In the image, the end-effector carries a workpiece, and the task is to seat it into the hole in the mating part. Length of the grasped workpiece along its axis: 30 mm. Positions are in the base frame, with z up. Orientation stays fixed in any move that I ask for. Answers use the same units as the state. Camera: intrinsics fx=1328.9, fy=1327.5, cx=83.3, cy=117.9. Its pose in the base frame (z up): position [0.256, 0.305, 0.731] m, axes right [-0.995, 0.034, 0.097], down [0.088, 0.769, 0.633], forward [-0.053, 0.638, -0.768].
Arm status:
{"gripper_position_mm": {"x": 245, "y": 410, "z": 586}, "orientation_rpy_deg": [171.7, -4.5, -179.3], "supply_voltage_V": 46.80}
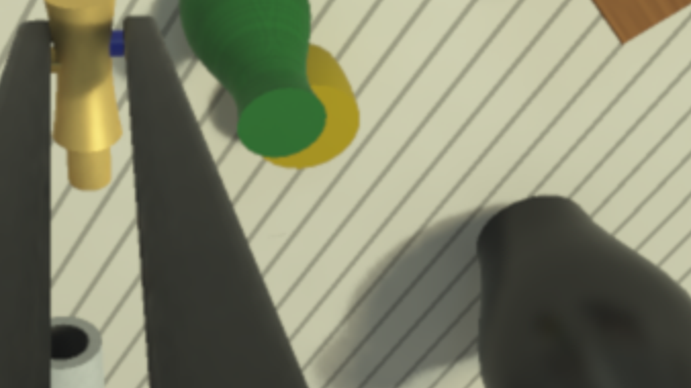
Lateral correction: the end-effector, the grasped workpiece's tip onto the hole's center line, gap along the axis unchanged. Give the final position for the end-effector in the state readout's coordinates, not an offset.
{"x": 251, "y": 407, "z": 609}
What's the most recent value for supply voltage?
46.80 V
